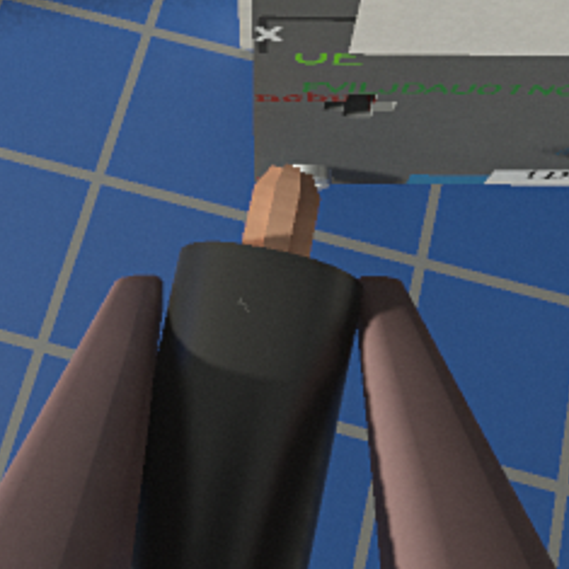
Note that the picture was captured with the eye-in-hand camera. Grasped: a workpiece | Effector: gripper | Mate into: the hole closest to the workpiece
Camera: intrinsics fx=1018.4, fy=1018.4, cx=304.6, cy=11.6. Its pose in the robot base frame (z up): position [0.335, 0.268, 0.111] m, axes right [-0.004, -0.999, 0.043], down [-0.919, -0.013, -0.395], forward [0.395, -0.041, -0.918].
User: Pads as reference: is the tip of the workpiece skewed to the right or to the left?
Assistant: Right
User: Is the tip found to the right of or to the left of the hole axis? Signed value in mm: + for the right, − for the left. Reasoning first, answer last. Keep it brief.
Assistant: Tip at (291,172), hole at (359,106)
Gap along the axis ≈ 5.5 mm
Pushed straight in, it lands at (292,109)
Its miss has a component of 67.6 px to the left
Scale that way ≈ 11.74 px/mm
Offset = 67.6 / 11.74 = 5.8 mm
Final answer: -5.8
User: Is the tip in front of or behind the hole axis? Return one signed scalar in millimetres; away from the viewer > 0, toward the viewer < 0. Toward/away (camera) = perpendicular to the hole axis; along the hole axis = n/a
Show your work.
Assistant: Tip at (291,172), hole at (359,106)
Gap along the axis ≈ 5.5 mm
Pushed straight in, it lands at (292,109)
Its miss has a component of 2.2 px away from the viewer
Scale that way ≈ 3.62 px/mm
Offset = 2.2 / 3.62 = 0.6 mm
Final answer: 0.6
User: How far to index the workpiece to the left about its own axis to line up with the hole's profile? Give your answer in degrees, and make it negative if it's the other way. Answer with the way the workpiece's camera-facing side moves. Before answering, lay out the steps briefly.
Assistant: Across its tip, its midline runs from (271,168) to (312,176)
Matched to the hole, that would run from (271,168) to (312,176)
So it's rolled about 0°
Final answer: 0
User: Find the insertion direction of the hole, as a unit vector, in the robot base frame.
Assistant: [1.00, 0.00, 0.00]
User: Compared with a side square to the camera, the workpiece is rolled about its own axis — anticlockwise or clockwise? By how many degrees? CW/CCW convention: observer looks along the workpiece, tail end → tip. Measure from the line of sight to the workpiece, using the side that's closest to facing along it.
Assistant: Anticlockwise, 2°
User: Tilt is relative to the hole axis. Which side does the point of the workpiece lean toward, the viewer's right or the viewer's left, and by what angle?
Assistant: The viewer's right, 11°
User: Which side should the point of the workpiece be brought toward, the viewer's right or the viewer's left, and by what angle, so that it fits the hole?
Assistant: The viewer's left, 11°
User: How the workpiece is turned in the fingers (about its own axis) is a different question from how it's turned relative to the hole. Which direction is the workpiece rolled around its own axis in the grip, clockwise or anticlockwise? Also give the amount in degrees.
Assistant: Clockwise, 1°
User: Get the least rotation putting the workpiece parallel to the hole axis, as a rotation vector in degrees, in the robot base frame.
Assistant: [0, -6, 11]
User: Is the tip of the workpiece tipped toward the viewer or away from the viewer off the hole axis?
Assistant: Away
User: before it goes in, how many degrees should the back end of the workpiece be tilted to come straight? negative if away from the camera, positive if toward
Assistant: -7°
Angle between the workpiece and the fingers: 38°
